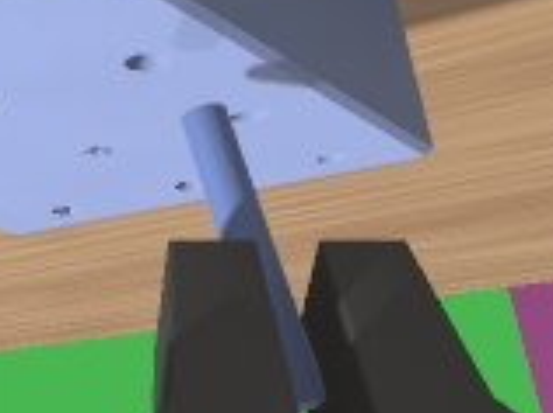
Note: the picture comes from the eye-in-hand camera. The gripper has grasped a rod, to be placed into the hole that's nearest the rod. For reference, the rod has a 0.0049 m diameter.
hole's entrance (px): (147, 62)
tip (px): (203, 114)
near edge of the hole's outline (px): (145, 53)
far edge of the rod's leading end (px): (204, 122)
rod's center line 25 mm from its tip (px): (292, 376)
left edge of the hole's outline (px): (123, 64)
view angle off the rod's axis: 69 degrees
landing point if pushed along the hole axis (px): (196, 60)
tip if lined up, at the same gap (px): (152, 116)
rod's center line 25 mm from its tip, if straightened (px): (236, 386)

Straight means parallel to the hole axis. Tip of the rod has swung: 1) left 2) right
1

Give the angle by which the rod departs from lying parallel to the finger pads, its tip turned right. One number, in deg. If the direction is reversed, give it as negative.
-11
